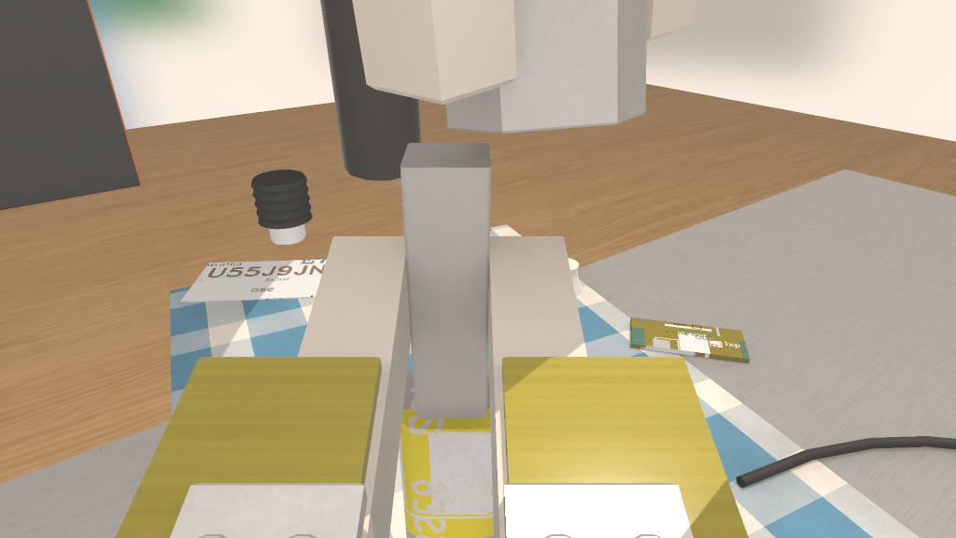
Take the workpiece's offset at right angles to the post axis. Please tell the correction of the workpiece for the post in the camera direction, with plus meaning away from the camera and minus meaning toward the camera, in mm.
-1.5 mm
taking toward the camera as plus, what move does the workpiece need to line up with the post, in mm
+1.5 mm
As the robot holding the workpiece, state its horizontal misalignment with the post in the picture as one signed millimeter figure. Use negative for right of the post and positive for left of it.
-14.5 mm
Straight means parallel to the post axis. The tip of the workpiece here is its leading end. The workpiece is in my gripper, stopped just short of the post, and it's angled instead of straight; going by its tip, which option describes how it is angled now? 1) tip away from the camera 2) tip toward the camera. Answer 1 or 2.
2
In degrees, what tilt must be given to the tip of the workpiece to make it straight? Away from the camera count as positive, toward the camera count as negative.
+9°
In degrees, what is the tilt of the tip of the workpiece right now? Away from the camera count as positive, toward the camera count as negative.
-9°
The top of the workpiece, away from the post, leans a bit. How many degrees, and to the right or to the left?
5° to the left
